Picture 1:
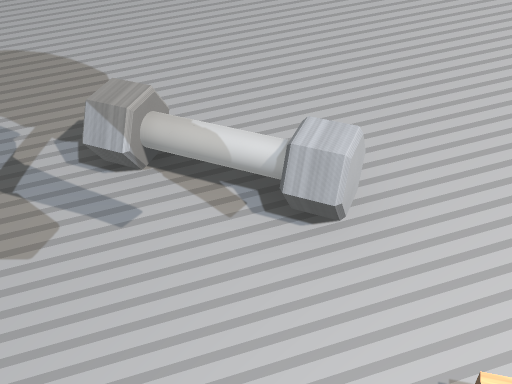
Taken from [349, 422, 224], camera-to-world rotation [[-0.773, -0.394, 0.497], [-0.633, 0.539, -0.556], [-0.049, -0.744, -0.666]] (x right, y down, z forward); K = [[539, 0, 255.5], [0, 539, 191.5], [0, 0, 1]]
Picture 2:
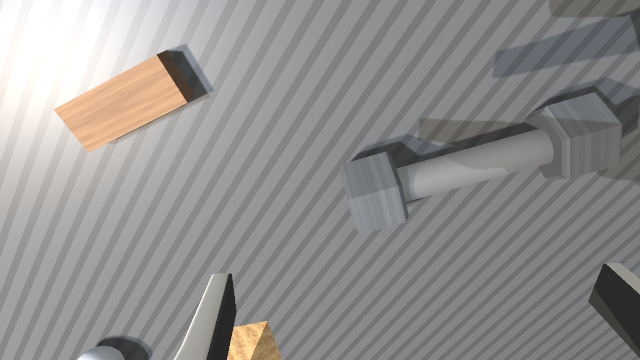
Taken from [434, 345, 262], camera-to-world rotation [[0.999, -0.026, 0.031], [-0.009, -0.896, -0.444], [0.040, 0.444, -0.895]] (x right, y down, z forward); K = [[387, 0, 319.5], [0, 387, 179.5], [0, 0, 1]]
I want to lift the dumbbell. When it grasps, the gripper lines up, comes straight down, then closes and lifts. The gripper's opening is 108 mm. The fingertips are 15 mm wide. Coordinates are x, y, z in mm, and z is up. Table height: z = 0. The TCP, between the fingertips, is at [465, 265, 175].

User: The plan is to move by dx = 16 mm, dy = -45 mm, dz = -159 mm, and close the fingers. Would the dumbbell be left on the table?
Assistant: Yes
